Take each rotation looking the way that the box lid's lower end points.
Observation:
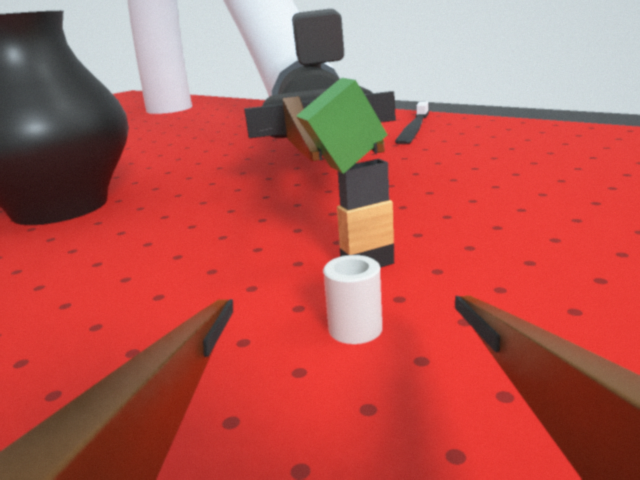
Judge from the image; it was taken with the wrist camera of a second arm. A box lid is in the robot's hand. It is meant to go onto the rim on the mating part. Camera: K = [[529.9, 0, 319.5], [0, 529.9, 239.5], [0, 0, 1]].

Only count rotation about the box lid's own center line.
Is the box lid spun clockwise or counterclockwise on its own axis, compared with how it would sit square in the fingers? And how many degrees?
22° counterclockwise
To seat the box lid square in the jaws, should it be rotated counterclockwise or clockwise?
clockwise
